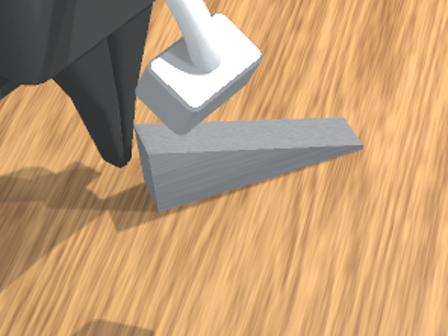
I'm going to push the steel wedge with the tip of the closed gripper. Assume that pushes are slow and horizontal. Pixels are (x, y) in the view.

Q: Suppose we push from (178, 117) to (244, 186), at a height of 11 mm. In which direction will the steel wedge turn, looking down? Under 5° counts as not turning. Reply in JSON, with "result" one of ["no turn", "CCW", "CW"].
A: {"result": "CCW"}
